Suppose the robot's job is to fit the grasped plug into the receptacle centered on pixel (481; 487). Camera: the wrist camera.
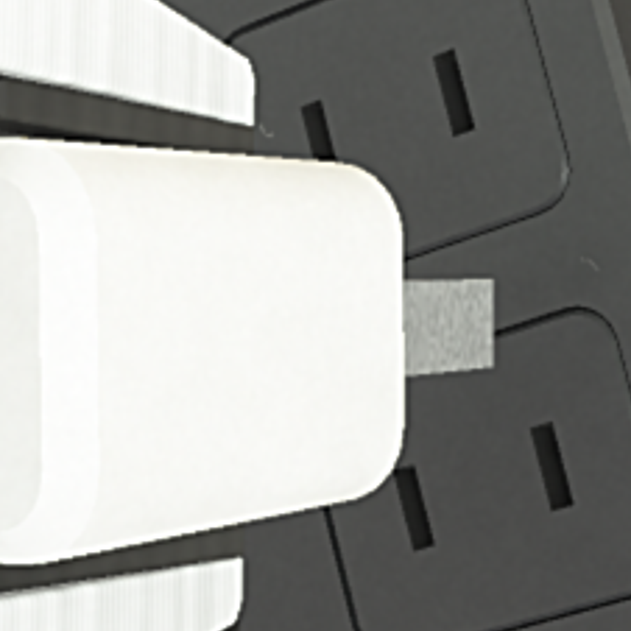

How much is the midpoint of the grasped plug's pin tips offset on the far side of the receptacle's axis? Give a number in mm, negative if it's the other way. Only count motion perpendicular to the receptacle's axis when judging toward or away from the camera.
-0.7
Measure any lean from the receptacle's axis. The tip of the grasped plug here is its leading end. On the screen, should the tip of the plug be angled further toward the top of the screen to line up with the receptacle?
No
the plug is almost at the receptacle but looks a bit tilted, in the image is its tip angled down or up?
its tip is angled up.
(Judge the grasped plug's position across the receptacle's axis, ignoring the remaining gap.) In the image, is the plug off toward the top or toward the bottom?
Top
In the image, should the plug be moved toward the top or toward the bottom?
Bottom
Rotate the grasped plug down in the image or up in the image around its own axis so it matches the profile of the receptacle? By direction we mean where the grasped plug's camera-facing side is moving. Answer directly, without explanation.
Up
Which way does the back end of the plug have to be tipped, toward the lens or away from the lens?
Toward the lens
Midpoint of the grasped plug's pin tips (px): (410, 321)
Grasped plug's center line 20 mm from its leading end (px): (253, 330)
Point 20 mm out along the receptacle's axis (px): (355, 501)
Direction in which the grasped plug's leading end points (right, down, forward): [0.39, -0.06, 0.92]
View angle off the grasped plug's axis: 31 degrees
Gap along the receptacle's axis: 12.3 mm
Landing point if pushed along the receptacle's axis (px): (484, 325)
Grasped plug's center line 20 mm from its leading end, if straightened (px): (263, 313)
